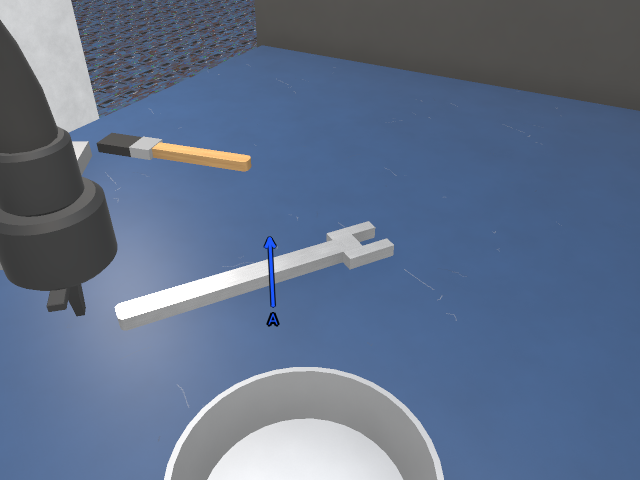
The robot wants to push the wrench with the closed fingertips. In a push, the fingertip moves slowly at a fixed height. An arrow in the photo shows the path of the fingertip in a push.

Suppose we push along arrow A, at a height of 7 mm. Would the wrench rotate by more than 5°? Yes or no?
Yes

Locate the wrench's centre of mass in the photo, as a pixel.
(273, 270)
